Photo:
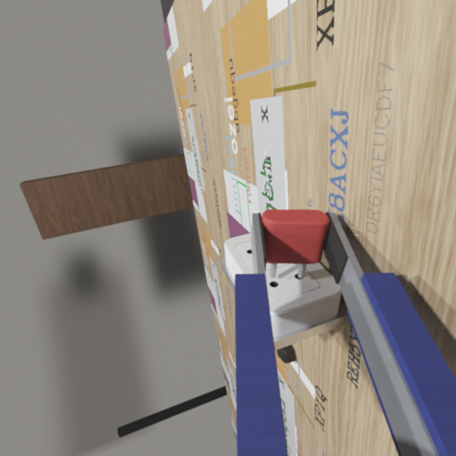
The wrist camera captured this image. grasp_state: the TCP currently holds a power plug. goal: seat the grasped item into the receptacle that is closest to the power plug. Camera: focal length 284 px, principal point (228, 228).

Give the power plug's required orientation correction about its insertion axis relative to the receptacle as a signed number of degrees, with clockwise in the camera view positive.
-20°
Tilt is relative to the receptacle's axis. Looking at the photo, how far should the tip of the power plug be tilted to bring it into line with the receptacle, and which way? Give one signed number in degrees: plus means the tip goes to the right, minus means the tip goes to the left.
4°
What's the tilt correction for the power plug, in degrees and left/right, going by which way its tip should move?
4° right
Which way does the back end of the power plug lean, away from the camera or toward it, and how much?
Away from the camera, 2 degrees.
